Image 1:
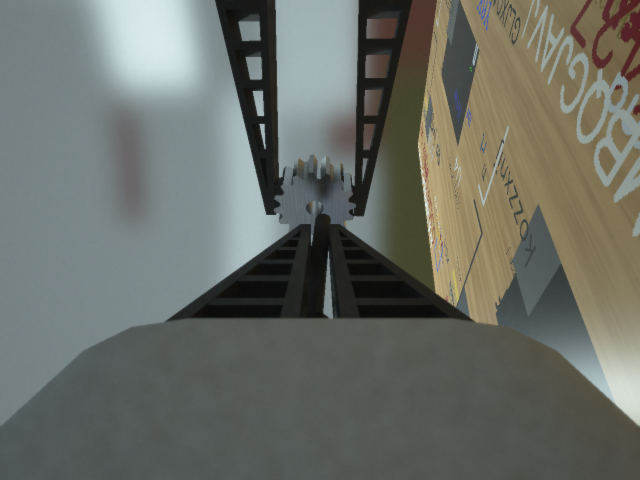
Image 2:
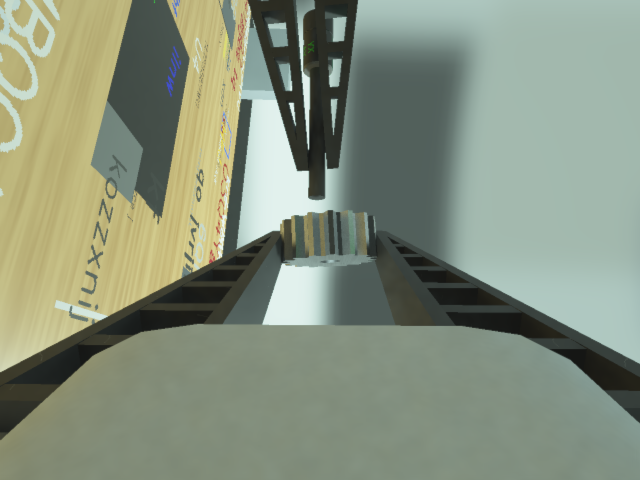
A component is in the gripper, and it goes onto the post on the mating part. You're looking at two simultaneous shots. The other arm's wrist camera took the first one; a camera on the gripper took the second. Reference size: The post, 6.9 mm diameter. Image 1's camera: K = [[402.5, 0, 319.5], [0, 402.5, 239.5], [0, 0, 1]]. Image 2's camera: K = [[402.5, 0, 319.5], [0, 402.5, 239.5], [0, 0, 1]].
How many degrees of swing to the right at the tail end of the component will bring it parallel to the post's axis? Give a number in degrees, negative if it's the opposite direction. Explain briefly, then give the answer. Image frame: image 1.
Leading end at [314, 208]
10 mm back along its center line: [315, 196]
If it were straight, that would be at [316, 195]
The difference has a component of 1.2 px to the left
At about 2.09 px/mm, that's 1.2 / 2.09 = 0.6 mm
Its tail end leans asin(0.6 / 10) = 3° that way, so its leading end points to the right
Final answer: 3
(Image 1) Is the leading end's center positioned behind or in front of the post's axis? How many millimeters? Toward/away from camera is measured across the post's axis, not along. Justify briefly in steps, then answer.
Image 1: leading end at [314, 208], post at [323, 219]
Image 2: leading end at [327, 222], post at [316, 197]
Let g be the gap along the axis, d the offset away from image 1's camera, and s the offset to the right in image 1
s ≈ -4.3 mm
In image 1 it looks 4.9 mm out along the axis: 0.61 g - 0.79 d - 0.02 s = 4.9
In image 2 it looks 9.6 mm out along the axis: 0.96 g + 0.28 d + 0.05 s = 9.6
Solving: g = 9.8 mm, d = 1.5 mm
Final answer: Behind, 1.5 mm
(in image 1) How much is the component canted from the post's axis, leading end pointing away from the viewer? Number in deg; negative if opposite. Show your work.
Leading end at [314, 208]
10 mm back along its center line: [315, 196]
If it were straight, that would be at [316, 195]
The difference has a component of 0.2 px away from the viewer
At about 1.74 px/mm, that's 0.2 / 1.74 = 0.1 mm
Its tail end leans asin(0.1 / 10) = 1° that way, so its leading end points toward the viewer
Final answer: -1
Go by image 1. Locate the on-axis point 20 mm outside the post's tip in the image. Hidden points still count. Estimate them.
[325, 194]
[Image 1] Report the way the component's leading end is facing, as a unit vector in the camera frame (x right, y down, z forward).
[-0.01, 0.64, -0.77]
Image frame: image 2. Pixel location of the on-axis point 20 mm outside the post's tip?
[316, 247]
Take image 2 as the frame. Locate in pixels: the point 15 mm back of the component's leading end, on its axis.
[329, 259]
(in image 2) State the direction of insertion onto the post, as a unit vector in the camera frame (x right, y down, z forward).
[0.01, -0.98, 0.18]
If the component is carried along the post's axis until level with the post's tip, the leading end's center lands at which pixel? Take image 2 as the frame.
[327, 198]
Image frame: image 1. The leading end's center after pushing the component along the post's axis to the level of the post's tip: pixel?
[313, 221]
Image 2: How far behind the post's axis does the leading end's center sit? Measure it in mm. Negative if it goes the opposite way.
0.8
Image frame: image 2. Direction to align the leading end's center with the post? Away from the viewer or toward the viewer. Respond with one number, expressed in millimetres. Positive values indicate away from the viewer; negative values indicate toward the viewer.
-0.8
